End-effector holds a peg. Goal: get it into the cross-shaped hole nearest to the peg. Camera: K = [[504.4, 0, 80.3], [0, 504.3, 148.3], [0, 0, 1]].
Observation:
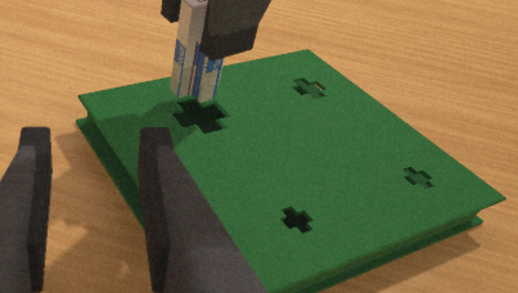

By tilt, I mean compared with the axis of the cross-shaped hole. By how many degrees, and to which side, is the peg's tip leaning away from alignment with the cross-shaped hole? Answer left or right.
5 degrees, right
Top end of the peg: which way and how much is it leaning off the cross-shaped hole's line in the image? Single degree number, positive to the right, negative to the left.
-5°
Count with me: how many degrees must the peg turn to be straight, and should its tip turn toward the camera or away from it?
4 degrees, toward the camera.
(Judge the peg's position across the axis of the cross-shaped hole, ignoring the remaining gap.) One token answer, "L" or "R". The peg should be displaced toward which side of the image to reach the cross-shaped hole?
R
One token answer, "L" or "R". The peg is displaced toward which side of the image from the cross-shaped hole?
L
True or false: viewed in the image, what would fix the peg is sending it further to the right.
True
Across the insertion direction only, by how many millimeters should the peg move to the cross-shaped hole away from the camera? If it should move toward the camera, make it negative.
-2.8 mm
